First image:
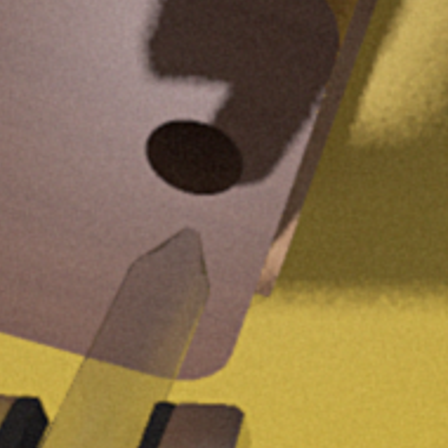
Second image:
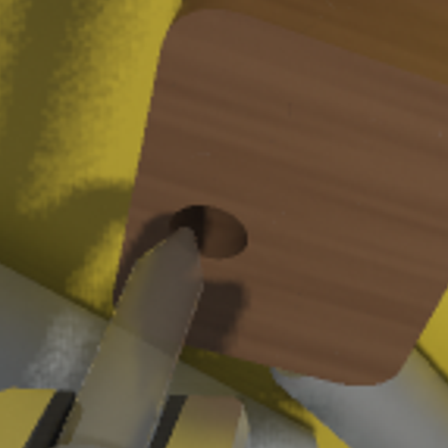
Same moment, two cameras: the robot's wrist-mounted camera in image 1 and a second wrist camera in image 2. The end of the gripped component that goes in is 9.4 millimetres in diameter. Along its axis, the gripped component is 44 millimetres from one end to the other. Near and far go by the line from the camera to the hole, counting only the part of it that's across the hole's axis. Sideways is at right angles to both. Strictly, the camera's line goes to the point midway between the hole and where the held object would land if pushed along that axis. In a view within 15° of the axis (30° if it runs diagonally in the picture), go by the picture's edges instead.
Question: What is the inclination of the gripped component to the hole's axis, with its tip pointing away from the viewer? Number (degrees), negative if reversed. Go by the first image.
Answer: -1
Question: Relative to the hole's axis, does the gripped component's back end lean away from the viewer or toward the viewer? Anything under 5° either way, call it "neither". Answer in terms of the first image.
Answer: neither
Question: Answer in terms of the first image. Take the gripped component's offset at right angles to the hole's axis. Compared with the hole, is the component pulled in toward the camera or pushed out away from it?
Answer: Pushed out
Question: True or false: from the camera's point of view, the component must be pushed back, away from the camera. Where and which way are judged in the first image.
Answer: False
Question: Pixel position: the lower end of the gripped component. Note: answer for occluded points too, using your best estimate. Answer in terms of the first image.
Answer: (190, 235)
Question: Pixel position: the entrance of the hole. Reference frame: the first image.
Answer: (194, 158)
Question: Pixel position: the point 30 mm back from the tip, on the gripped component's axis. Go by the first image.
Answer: (100, 435)
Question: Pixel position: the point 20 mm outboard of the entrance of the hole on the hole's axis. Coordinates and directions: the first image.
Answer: (140, 270)
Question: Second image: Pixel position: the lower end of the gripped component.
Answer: (186, 232)
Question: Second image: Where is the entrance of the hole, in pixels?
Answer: (209, 232)
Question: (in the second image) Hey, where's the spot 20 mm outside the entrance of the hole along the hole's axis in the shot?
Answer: (170, 336)
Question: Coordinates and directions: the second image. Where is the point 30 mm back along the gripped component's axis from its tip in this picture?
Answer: (117, 408)
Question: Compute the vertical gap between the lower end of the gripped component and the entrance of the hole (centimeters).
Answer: 0.65 cm
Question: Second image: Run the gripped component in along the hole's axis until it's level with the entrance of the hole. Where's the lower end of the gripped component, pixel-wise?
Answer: (198, 201)
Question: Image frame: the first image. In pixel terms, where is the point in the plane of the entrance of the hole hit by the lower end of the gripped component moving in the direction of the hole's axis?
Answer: (205, 200)
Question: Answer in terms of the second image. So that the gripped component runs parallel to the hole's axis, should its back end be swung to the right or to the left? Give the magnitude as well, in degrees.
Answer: 0°
